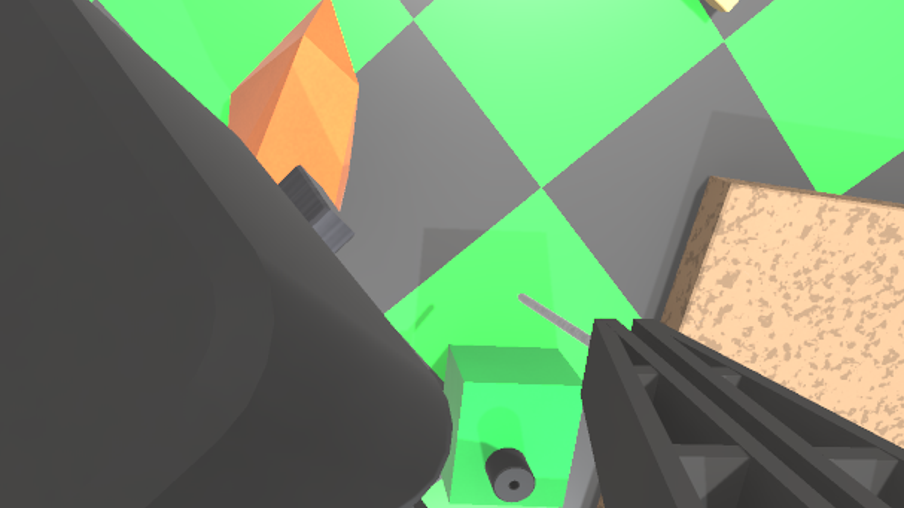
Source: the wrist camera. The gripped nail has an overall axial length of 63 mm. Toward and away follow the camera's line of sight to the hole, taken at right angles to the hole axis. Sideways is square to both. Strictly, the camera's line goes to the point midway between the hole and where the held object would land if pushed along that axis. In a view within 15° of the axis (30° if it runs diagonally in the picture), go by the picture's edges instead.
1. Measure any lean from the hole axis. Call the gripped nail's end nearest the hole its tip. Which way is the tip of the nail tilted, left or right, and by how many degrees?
Left, 7 degrees
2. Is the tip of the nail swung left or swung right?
It's swung left.
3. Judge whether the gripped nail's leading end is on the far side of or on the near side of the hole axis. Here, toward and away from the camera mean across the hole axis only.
near side
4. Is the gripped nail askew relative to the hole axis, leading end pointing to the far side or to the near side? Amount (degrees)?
far side, 4°
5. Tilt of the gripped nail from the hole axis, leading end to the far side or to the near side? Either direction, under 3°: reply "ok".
far side
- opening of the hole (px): [514, 485]
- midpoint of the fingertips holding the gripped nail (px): [616, 357]
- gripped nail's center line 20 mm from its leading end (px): [552, 317]
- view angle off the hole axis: 36°
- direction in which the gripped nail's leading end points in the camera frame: [-0.07, -0.28, 0.96]
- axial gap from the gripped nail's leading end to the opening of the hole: 6.7 mm
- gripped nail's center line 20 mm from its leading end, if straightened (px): [544, 329]
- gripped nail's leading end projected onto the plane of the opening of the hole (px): [510, 284]
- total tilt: 8°
